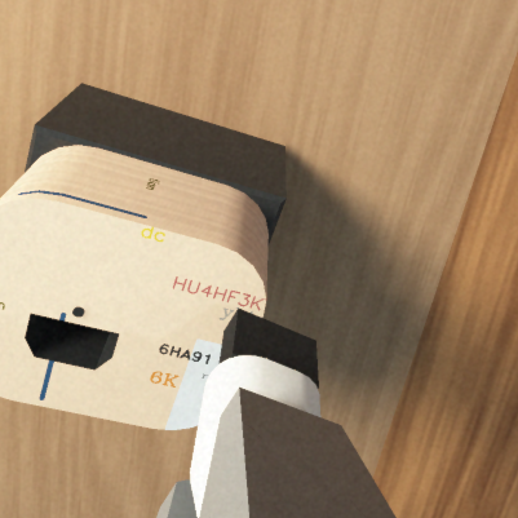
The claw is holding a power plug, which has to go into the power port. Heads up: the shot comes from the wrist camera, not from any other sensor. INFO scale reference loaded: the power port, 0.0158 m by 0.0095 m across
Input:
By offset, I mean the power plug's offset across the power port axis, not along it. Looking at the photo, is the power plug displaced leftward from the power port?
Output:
No
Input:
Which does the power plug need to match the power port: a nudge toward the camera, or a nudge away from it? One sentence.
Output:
It needs a nudge away from the camera.
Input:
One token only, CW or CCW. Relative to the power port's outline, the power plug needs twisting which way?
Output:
CCW
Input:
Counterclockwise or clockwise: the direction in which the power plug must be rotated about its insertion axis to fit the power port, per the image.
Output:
counterclockwise
